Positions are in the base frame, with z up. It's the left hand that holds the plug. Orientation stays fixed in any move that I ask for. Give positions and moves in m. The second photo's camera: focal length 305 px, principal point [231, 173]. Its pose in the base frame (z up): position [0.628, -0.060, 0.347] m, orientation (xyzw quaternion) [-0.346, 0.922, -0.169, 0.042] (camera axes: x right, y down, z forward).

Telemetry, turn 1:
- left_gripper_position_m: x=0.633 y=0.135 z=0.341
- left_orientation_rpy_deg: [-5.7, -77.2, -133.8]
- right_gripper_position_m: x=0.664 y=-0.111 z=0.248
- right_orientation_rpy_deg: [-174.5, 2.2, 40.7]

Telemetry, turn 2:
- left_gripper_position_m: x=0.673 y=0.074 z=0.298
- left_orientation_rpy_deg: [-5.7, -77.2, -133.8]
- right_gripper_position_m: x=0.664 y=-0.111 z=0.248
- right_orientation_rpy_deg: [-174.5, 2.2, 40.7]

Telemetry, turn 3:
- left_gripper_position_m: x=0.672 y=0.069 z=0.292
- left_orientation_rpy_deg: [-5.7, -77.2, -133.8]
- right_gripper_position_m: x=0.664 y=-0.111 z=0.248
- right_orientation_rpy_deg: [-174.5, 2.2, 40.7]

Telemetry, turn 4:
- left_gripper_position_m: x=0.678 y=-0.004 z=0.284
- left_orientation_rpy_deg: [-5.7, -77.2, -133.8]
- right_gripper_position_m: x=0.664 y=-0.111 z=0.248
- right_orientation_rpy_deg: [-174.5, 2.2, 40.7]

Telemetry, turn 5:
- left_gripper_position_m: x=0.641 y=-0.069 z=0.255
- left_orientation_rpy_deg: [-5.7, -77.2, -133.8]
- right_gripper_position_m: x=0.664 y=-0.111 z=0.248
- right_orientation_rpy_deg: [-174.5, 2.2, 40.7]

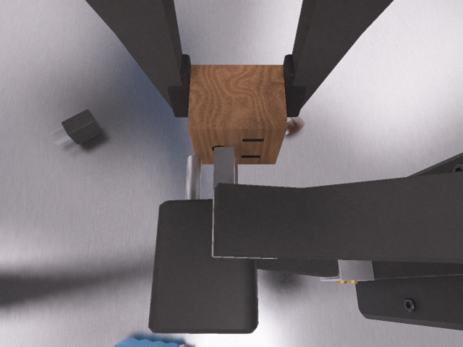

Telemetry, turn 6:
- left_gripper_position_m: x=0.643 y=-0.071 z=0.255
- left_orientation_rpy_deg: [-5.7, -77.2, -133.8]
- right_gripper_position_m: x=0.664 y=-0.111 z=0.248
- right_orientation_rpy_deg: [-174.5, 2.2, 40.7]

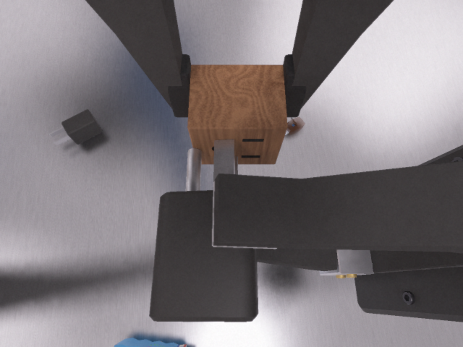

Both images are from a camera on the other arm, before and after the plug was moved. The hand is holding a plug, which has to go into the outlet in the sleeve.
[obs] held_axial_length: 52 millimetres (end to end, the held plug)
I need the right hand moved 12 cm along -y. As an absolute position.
x=0.664 y=-0.231 z=0.248
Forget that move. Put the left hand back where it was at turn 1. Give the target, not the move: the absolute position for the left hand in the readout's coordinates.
x=0.633 y=0.135 z=0.341
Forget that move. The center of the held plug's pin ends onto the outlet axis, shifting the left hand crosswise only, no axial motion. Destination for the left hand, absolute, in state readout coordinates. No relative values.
x=0.637 y=-0.077 z=0.255
